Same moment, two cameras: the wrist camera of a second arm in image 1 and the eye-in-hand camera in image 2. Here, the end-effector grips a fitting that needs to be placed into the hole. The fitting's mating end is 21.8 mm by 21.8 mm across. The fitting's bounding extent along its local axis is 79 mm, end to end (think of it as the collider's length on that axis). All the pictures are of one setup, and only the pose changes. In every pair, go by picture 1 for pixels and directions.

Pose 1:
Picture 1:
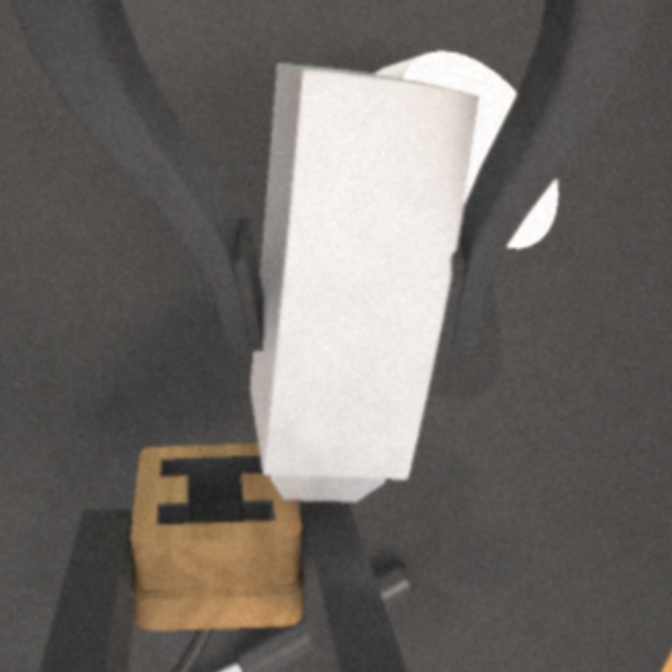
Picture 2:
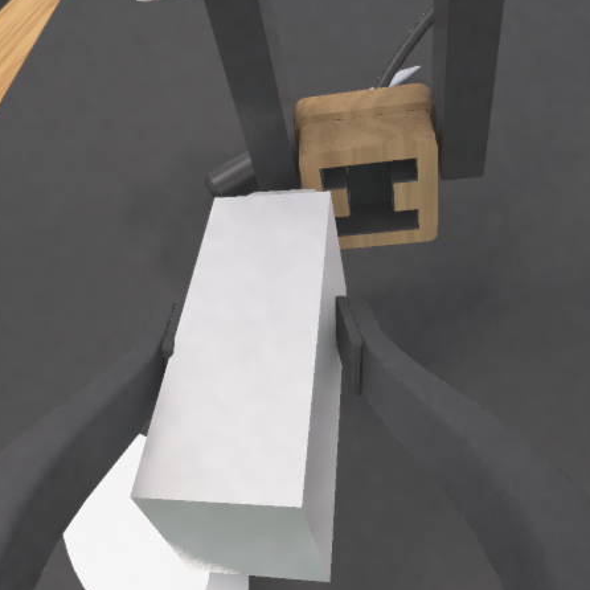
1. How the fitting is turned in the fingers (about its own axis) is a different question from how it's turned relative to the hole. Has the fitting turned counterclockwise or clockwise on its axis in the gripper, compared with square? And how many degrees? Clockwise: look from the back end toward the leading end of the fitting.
counterclockwise, 11°

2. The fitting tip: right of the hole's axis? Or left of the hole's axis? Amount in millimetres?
right, 20.5 mm

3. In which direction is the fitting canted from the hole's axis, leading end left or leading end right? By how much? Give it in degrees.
left, 5°
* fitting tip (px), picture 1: (315, 479)

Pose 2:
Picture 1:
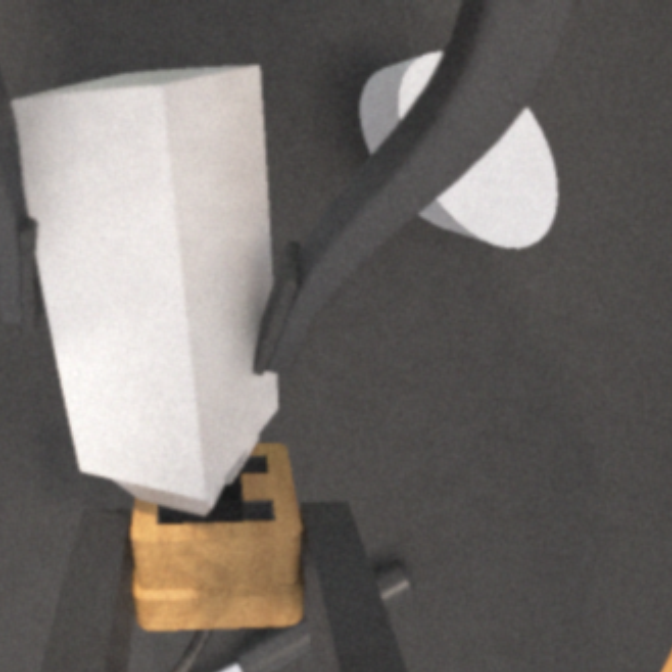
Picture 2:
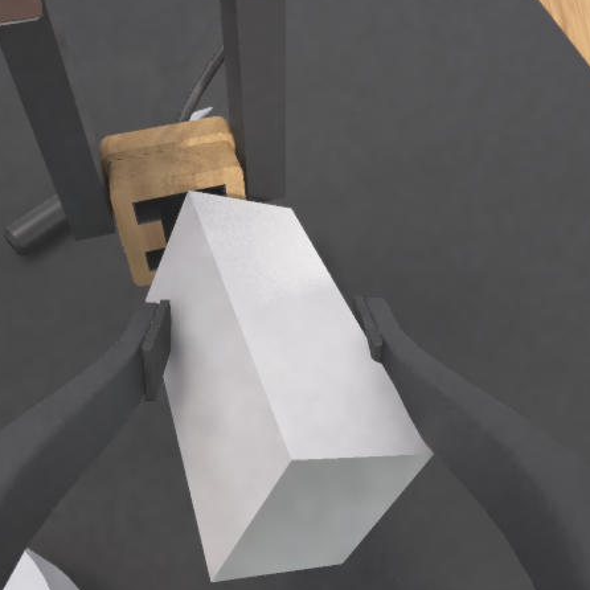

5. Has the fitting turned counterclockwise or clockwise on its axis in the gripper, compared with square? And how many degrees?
clockwise, 24°

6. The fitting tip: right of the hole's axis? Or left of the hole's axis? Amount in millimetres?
left, 5.2 mm

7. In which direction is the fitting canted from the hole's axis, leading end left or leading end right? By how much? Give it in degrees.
right, 3°
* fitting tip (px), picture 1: (189, 486)

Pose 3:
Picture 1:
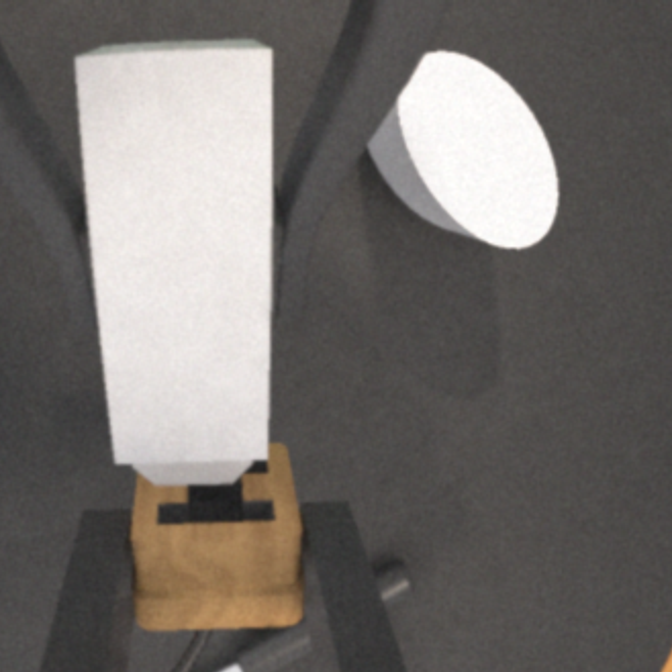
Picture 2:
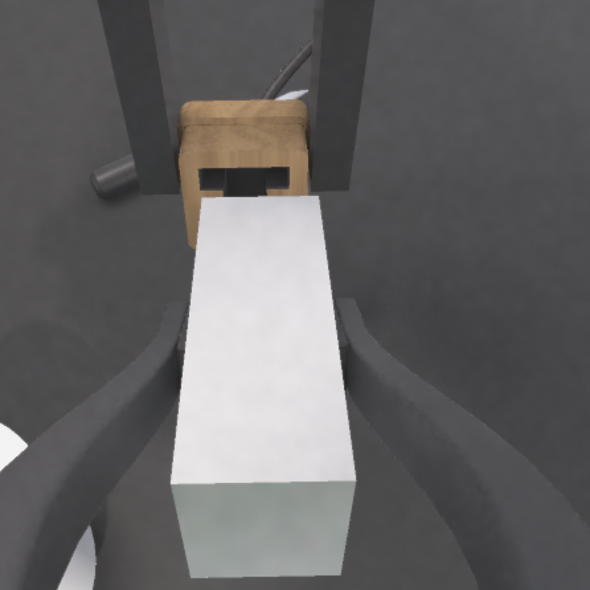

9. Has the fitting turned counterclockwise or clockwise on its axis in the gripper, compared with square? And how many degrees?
0°

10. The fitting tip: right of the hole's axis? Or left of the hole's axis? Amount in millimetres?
left, 4.0 mm

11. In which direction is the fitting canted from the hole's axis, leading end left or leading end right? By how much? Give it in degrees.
0°
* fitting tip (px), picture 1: (193, 462)

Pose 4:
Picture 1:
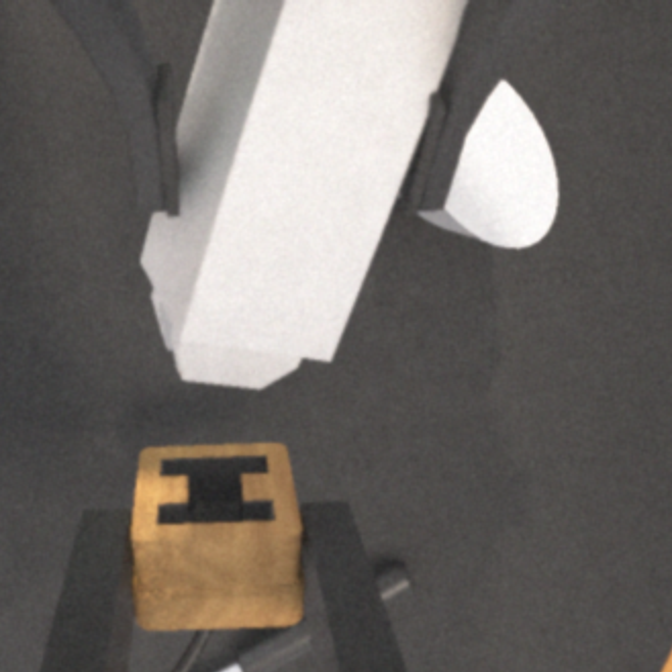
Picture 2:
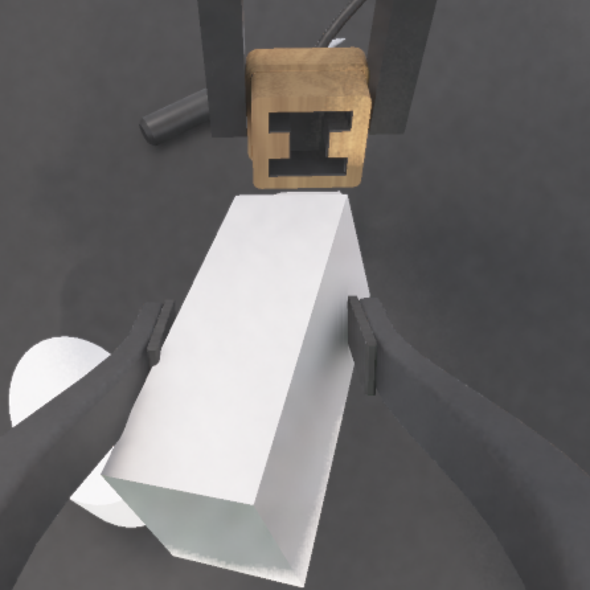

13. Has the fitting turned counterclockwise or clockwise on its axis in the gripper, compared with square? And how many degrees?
counterclockwise, 15°

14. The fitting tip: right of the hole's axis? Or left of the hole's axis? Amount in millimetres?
right, 0.1 mm

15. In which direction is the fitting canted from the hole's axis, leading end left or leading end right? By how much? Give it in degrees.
left, 18°
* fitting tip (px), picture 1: (211, 363)
